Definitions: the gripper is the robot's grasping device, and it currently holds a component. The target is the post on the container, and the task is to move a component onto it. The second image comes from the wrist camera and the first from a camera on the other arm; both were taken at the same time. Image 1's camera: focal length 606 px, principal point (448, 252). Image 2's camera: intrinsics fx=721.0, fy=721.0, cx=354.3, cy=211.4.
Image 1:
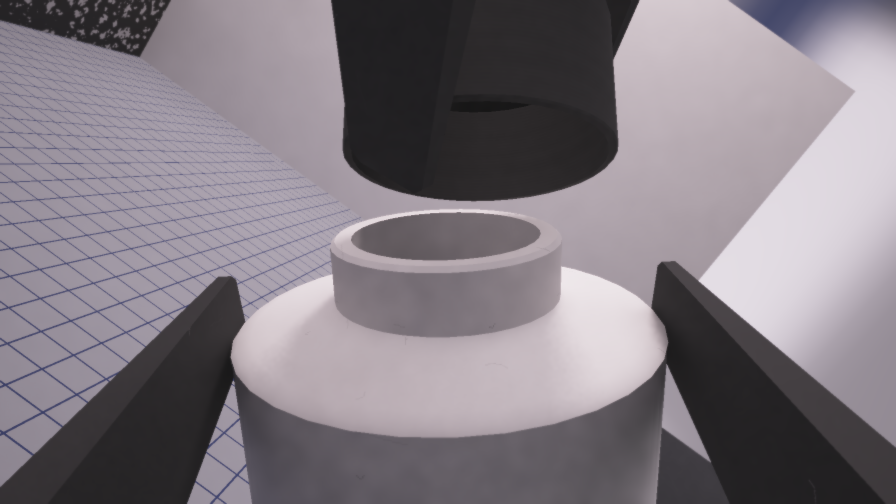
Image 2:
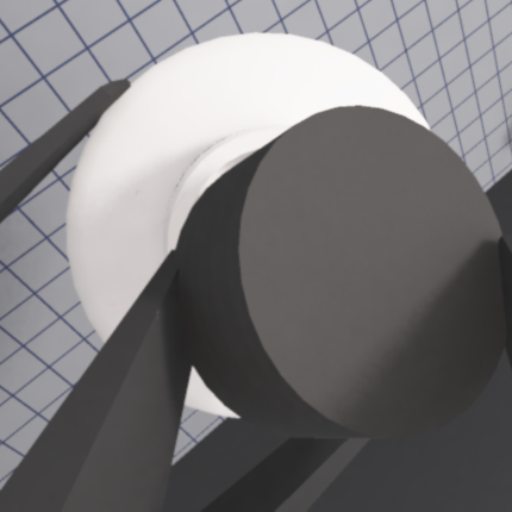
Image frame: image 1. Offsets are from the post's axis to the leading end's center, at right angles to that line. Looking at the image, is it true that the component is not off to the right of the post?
No
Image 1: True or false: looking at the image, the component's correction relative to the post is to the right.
False
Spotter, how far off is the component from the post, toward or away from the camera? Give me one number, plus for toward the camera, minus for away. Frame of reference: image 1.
+2.6 mm
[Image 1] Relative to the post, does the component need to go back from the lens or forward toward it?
Back from the lens, 2.6 mm.
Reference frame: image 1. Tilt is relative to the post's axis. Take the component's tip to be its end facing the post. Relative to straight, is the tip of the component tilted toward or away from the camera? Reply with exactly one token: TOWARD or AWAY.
TOWARD
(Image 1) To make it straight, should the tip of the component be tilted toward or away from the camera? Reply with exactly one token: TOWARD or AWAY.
AWAY
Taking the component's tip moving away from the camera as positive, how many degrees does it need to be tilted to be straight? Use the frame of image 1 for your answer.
29°
